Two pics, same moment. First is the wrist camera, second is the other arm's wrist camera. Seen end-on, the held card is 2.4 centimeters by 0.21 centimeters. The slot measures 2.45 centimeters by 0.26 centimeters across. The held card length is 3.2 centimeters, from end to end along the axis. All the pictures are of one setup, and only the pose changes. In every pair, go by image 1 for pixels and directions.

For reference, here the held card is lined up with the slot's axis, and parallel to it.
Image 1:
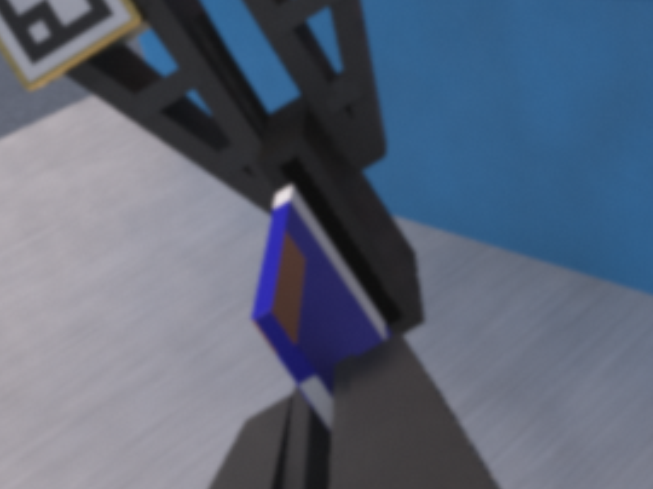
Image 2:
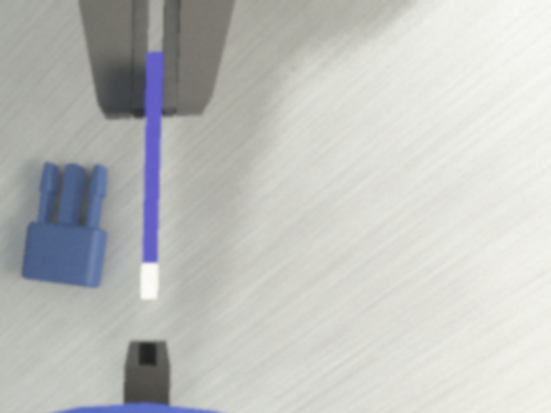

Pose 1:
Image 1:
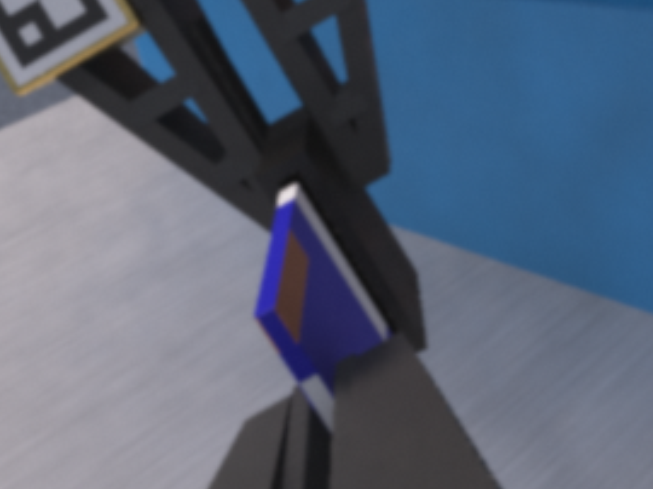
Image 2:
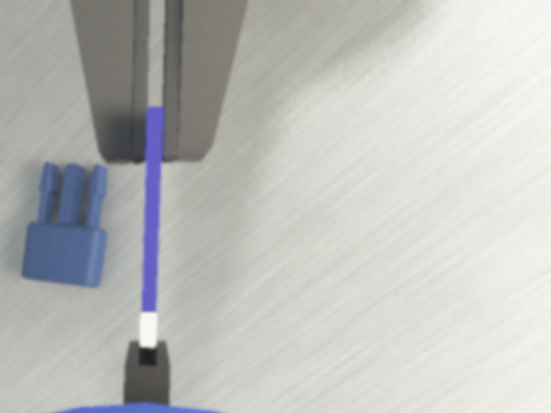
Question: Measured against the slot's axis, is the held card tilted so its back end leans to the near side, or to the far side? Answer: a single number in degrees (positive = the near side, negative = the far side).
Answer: 0
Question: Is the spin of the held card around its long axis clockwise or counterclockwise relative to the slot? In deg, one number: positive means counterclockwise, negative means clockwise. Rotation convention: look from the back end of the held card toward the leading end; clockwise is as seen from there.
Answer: 0
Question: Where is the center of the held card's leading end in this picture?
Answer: x=343, y=274
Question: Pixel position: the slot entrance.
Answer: x=343, y=264
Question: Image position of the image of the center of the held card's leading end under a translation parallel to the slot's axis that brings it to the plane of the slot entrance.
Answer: x=343, y=265
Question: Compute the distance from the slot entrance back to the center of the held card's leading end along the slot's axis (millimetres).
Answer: 3 mm

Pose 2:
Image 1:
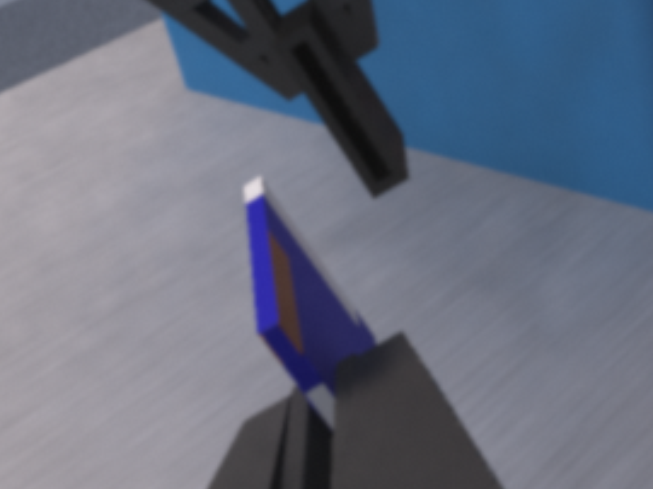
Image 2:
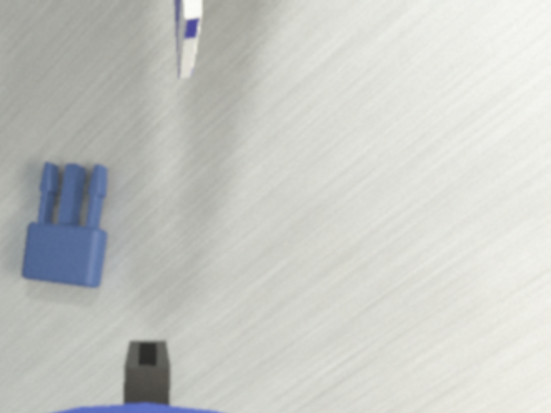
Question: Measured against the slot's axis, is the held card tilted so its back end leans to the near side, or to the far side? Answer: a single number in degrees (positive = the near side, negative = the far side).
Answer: -2
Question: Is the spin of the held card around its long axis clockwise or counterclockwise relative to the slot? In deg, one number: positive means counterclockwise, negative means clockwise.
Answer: 0
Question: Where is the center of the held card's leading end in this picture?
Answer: x=311, y=262
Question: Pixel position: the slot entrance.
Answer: x=342, y=113
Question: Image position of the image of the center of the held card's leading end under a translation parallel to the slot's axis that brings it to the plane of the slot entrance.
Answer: x=322, y=140
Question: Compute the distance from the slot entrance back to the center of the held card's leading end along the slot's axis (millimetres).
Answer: 44 mm
